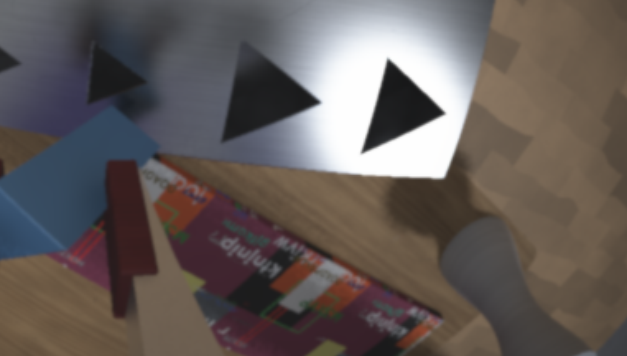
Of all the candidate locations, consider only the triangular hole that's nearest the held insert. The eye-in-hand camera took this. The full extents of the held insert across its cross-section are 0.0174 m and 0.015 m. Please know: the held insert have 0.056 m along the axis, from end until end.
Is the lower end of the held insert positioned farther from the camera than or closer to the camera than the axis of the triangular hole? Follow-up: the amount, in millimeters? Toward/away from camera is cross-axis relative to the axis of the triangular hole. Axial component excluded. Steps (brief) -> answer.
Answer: Leading end at (126, 138), triangular hole at (108, 76)
Gap along the axis ≈ 10.4 mm
Pushed straight in, it lands at (130, 121)
Its miss has a component of 36.6 px farther from the camera
Scale that way ≈ 3.19 px/mm
Offset = 36.6 / 3.19 = 11.5 mm
Answer: farther, 11.5 mm
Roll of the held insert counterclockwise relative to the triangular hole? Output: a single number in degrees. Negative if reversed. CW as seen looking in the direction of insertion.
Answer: 2
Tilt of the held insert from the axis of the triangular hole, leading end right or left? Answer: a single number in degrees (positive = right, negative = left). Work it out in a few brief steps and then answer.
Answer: Leading end at (126, 138)
50 mm back along its center line: (33, 218)
If it were straight, that would be at (93, 259)
The difference has a component of 69.6 px left
At about 5.39 px/mm, that's 69.6 / 5.39 = 12.9 mm
Its rear end leans asin(12.9 / 50) = 15° that way, so its leading end points right
Answer: 15
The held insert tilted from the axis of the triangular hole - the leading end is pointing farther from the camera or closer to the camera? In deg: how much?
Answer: farther, 4°
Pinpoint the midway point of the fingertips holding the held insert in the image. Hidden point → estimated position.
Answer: (54, 184)
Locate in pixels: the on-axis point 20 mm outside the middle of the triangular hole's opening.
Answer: (97, 105)
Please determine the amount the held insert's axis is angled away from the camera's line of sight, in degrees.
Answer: 27°
